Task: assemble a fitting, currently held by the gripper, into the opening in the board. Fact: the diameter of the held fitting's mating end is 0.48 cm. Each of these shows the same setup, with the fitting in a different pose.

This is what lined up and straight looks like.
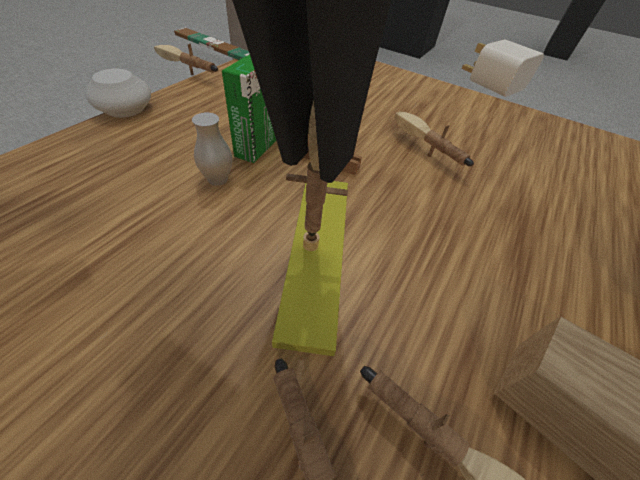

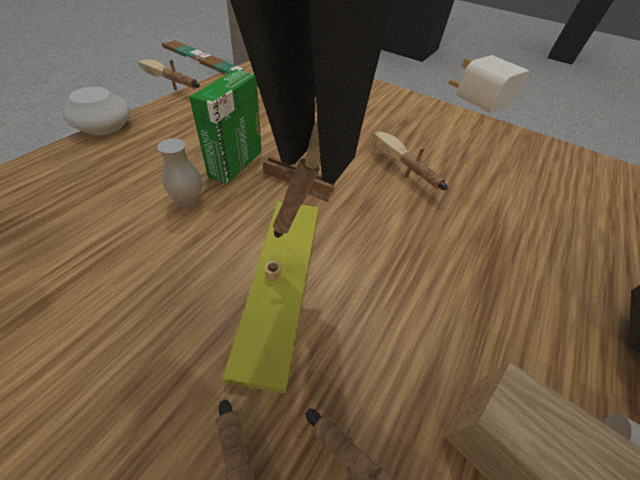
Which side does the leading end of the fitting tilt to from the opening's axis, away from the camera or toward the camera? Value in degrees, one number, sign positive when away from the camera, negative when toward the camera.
-6
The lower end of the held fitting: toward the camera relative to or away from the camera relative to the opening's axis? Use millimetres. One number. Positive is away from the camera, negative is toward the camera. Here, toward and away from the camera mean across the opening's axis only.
+7.5

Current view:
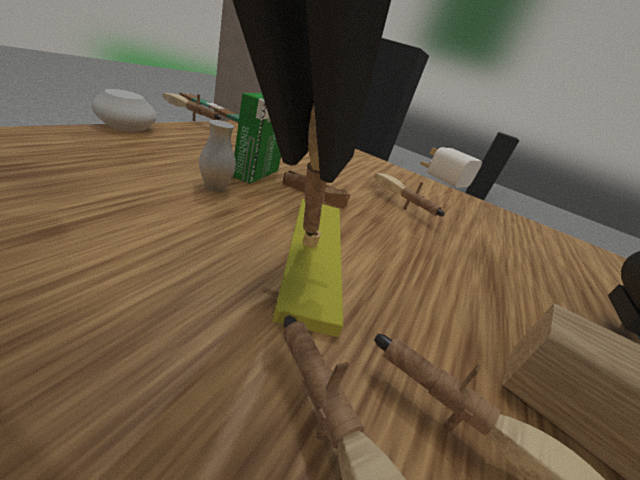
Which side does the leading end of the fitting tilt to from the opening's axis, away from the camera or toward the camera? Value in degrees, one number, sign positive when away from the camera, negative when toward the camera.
+20
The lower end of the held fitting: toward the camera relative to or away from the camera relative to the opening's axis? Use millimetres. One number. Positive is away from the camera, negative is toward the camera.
-3.7

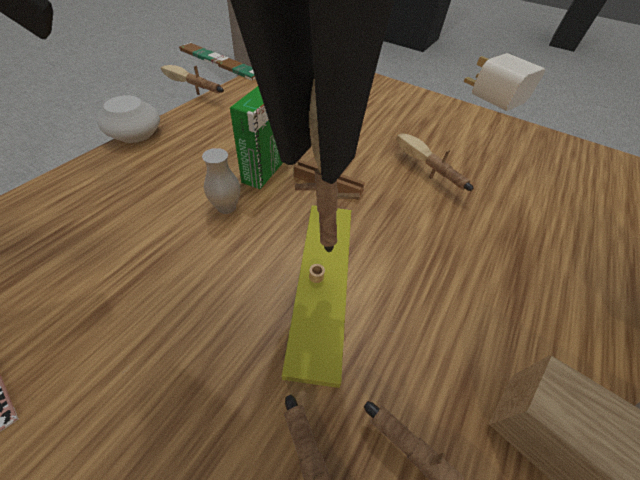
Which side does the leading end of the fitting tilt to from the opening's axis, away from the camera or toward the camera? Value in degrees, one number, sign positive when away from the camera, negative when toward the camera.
-13
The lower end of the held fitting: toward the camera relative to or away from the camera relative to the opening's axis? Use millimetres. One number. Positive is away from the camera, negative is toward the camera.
-2.3

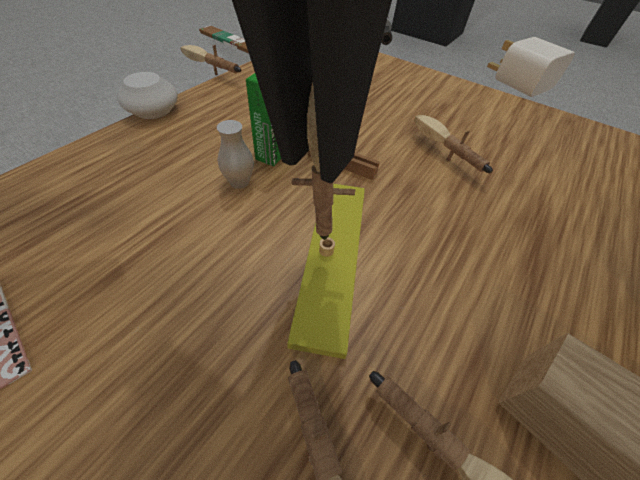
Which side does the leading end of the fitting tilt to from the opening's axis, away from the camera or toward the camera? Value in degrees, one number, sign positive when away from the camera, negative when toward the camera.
-3
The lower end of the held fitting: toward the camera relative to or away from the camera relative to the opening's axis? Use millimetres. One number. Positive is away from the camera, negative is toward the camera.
-4.2
